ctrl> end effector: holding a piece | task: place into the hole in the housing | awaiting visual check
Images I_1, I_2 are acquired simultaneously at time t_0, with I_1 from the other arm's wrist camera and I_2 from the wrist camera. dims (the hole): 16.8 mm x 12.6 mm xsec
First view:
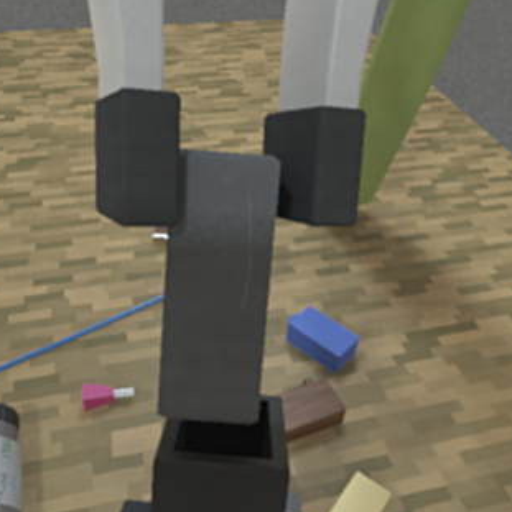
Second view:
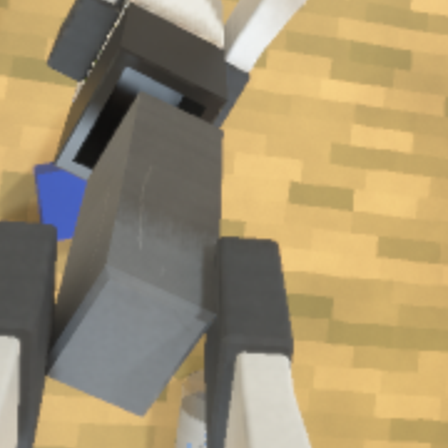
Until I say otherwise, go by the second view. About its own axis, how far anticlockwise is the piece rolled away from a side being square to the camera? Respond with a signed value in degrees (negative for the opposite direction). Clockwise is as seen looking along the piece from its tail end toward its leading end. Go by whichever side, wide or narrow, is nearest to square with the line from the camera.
-20
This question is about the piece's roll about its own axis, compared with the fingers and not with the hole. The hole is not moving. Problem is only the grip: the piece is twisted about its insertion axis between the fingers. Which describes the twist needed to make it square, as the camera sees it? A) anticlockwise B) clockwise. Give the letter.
A
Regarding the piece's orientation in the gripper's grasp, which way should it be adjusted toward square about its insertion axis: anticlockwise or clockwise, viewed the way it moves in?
Anticlockwise
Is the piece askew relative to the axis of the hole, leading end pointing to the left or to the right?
Right
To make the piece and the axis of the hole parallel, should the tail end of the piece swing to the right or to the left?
Right
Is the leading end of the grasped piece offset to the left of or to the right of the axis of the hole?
Right
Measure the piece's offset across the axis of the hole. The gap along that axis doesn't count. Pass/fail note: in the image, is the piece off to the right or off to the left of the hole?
Off to the right
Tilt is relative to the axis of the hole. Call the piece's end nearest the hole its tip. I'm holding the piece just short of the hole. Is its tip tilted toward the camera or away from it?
Toward the camera.
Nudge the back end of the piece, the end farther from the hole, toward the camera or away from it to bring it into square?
Toward the camera
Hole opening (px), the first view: [225, 423]
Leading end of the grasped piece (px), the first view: [210, 399]
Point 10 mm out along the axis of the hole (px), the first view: [231, 357]
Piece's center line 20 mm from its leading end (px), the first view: [220, 255]
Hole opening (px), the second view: [138, 134]
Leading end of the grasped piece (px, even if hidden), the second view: [154, 151]
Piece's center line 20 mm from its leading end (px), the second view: [138, 258]
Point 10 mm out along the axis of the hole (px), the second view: [133, 173]
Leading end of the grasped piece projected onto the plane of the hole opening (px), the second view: [156, 137]
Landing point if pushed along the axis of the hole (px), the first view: [208, 424]
